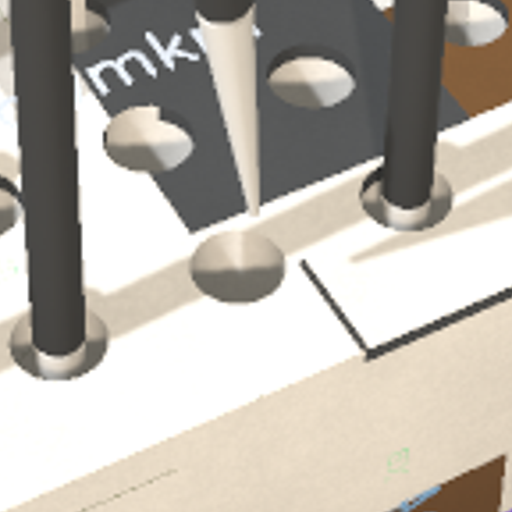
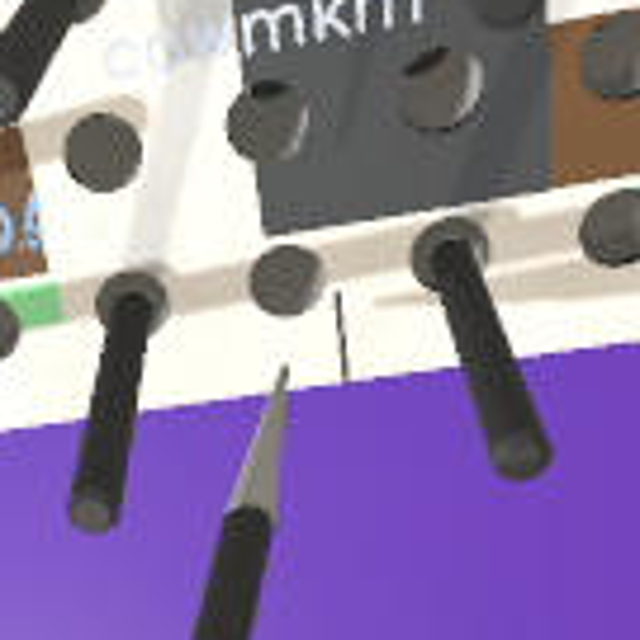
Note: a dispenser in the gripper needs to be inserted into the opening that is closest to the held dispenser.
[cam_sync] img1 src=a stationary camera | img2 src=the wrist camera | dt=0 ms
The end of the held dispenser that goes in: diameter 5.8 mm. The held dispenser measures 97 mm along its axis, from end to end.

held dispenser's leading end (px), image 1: [254, 212]
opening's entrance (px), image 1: [238, 266]
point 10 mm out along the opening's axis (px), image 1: [238, 208]
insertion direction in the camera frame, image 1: [-0.02, 0.76, 0.65]
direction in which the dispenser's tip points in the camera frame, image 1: [0.07, 0.67, 0.74]
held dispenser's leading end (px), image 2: [285, 367]
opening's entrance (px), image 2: [287, 281]
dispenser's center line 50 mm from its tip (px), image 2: [231, 594]
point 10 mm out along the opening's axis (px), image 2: [288, 307]
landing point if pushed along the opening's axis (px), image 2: [282, 322]
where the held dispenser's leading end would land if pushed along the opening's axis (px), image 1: [253, 307]

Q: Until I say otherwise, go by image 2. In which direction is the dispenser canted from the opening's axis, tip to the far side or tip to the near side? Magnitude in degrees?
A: near side, 5 degrees

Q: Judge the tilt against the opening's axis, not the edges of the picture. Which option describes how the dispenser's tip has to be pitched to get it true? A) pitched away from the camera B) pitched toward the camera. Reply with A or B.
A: A

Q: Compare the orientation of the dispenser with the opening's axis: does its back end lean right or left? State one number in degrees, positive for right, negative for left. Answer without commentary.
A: -8

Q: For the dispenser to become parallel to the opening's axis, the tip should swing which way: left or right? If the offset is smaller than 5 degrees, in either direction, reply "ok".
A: left

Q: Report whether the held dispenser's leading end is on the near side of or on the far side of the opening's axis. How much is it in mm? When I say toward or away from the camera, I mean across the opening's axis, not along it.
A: far side, 6.2 mm

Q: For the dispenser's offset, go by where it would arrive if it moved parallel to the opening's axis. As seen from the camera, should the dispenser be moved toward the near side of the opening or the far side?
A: near
